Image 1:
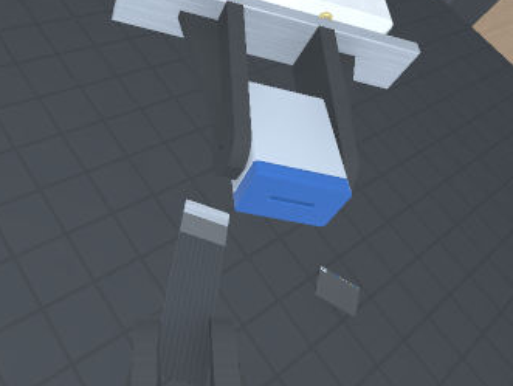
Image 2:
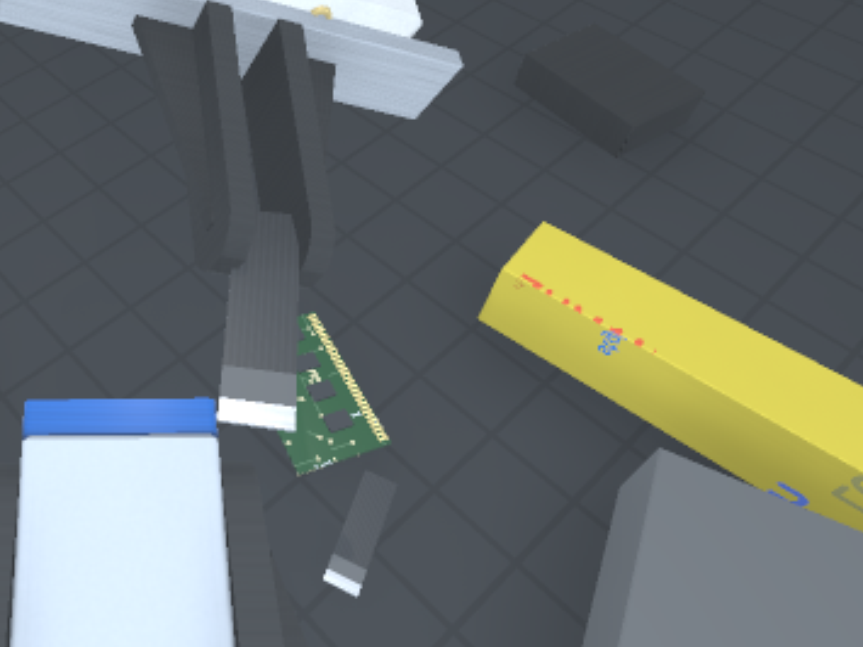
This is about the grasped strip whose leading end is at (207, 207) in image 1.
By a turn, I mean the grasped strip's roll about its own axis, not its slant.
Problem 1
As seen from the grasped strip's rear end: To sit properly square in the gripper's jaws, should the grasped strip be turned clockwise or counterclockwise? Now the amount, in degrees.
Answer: Counterclockwise, 19°
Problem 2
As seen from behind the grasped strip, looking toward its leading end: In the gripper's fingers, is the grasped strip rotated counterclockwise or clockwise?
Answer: Clockwise
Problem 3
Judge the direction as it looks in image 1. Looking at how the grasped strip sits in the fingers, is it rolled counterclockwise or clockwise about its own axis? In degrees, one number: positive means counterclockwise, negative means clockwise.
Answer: -19
